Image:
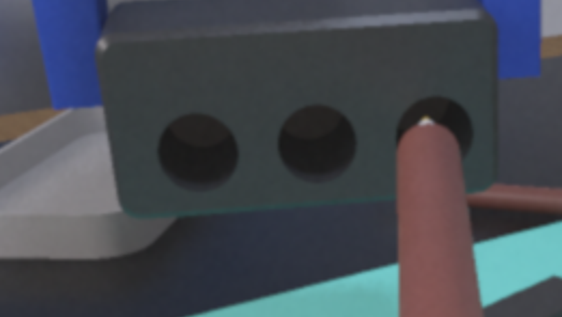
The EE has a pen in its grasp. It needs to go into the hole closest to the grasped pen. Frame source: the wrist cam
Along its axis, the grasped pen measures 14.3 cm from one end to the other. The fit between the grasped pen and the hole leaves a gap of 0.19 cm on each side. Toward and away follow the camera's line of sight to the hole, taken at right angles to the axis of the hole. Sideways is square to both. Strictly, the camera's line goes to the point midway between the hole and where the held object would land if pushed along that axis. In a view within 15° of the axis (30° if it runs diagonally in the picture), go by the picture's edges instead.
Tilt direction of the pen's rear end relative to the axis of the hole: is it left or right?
left

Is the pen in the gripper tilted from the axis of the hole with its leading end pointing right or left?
right

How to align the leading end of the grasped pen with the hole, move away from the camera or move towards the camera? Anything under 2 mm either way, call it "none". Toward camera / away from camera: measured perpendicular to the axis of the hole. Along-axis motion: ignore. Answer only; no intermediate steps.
away

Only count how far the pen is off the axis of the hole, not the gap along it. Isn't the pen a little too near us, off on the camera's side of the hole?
Yes

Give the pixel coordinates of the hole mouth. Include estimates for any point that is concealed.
(434, 135)

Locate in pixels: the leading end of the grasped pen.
(425, 120)

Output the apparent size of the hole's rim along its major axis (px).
80 px

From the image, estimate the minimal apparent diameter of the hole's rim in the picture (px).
76 px

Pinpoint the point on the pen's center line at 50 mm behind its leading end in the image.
(433, 223)

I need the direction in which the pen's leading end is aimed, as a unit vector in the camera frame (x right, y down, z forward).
[-0.01, -0.51, 0.86]

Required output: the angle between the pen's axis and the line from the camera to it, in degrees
15°

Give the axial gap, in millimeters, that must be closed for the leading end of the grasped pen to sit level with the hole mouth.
1.8 mm

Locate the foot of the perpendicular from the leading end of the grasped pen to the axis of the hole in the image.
(436, 138)

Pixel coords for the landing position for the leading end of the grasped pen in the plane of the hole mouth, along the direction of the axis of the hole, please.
(424, 117)
